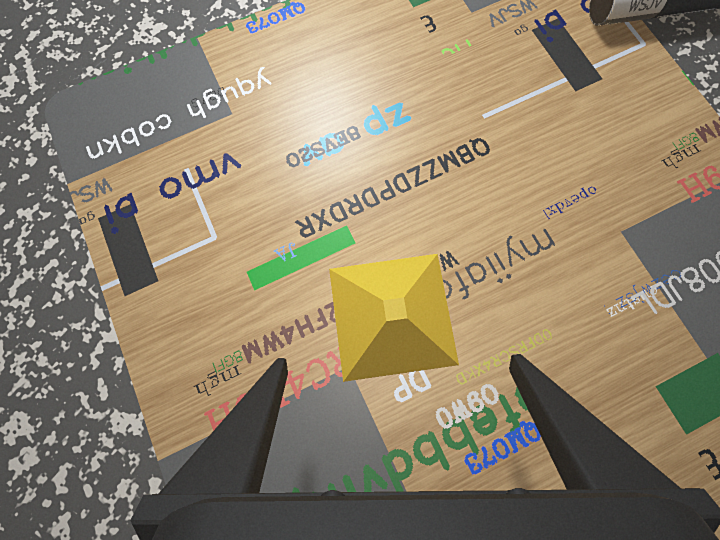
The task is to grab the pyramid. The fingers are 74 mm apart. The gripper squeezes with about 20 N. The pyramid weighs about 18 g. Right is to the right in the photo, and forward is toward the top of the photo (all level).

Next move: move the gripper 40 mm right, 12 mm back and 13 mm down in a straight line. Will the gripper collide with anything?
No
